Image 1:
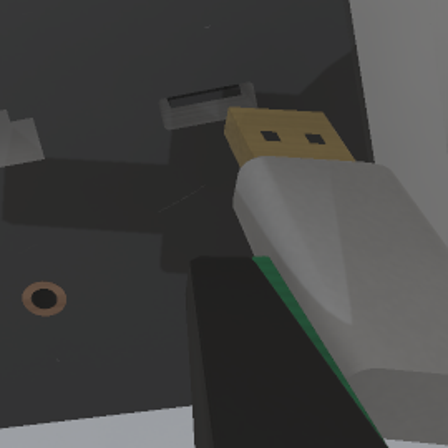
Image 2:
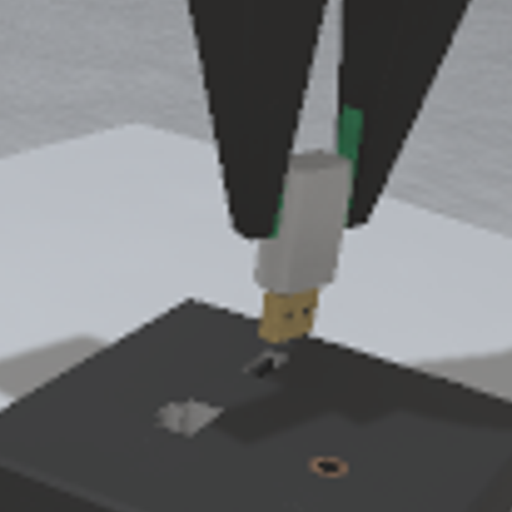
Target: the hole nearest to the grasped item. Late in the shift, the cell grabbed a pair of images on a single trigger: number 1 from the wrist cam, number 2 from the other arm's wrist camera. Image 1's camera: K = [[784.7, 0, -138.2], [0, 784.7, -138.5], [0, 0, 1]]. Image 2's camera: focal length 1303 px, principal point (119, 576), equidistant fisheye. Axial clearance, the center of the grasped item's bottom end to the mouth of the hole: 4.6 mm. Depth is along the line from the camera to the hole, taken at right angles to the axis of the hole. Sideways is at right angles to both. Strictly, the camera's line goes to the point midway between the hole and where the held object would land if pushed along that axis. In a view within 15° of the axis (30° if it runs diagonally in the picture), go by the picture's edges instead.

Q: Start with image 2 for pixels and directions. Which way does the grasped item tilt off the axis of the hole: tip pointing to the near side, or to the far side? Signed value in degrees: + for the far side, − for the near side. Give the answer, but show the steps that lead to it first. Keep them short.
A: If it were straight, the grasped item would be seen about 66° from end-on
It's seen about 64° from end-on
Its tail end leans 66 - 64 = 2° to the near side, so its tip points to the far side
Answer: 2
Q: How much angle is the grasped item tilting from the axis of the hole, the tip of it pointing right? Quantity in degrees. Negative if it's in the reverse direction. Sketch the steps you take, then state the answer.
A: Tip at (285, 333)
30 mm back along its center line: (306, 199)
If it were straight, that would be at (301, 197)
The difference has a component of 5.8 px right
At about 5.08 px/mm, that's 5.8 / 5.08 = 1.1 mm
Its tail end leans asin(1.1 / 30) = 2° that way, so its tip points left
Answer: -2
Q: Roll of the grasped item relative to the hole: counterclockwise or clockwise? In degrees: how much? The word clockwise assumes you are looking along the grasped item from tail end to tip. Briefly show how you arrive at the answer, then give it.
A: Across its tip, its midline runs from (278, 329) to (293, 338)
Matched to the hole, that would run from (276, 330) to (295, 337)
So it's rolled about 17° clockwise
Answer: Clockwise, 17°
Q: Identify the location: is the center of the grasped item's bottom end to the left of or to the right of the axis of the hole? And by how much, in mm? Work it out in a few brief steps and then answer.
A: Tip at (285, 333), hole at (265, 363)
Gap along the axis ≈ 4.6 mm
Pushed straight in, it lands at (283, 353)
Its miss has a component of 17.2 px right
Scale that way ≈ 4.84 px/mm
Offset = 17.2 / 4.84 = 3.6 mm
Answer: Right, 3.6 mm
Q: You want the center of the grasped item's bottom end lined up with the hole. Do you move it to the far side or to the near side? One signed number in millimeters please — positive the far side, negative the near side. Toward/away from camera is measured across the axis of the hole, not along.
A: -5.8
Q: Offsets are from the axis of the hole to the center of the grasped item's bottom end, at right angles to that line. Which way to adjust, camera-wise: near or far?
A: Near.
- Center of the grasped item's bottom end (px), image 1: (272, 122)
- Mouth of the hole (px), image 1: (208, 106)
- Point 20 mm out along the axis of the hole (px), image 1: (261, 209)
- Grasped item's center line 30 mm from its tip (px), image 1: (388, 325)
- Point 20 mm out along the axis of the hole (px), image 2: (274, 273)
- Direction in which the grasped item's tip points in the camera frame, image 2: [-0.08, 0.79, 0.61]
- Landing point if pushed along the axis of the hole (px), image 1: (259, 101)
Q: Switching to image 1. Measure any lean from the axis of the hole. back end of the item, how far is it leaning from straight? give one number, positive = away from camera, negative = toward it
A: +2°
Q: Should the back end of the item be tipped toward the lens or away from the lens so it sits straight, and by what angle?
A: Toward the lens, 2°
